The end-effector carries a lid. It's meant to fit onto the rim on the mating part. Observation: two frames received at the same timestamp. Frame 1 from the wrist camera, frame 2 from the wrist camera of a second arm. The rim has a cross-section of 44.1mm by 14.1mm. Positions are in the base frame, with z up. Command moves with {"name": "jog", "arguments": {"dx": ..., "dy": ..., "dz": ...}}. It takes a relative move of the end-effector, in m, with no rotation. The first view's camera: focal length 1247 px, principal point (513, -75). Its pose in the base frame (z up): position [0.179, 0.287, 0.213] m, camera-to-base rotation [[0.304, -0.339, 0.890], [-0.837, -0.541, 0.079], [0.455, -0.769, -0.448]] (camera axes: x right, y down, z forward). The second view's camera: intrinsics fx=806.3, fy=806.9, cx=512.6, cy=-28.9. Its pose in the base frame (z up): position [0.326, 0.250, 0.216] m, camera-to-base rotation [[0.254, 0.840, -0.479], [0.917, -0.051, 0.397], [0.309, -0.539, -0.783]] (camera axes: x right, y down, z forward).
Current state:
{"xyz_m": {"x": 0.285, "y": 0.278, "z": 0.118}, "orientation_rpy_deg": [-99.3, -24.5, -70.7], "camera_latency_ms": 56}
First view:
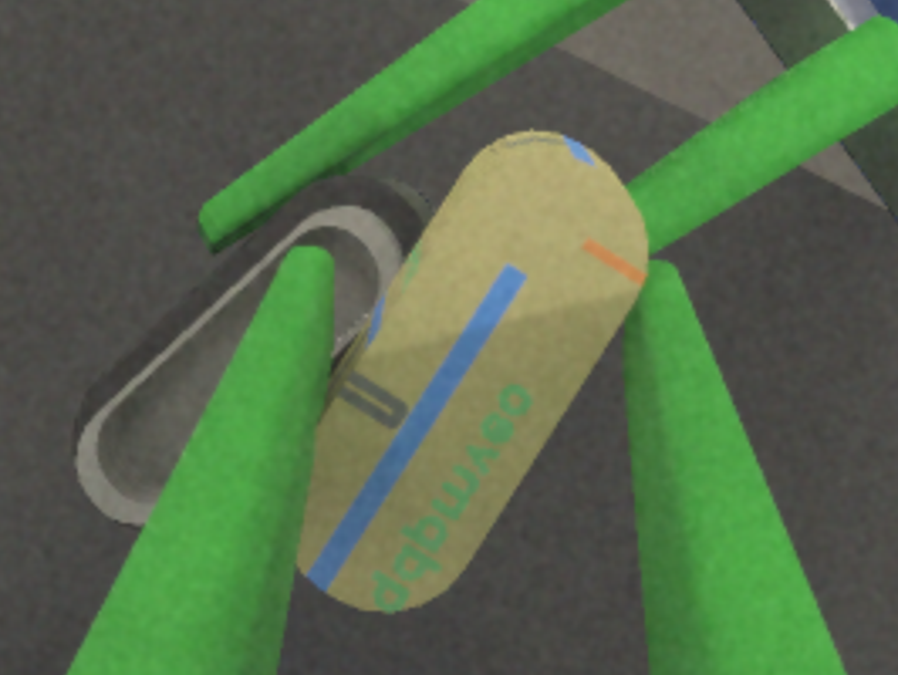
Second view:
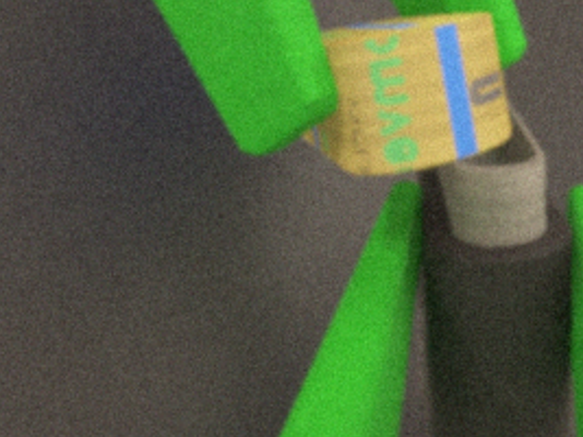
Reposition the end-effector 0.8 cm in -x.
{"name": "jog", "arguments": {"dx": -0.008, "dy": 0.000, "dz": 0.000}}
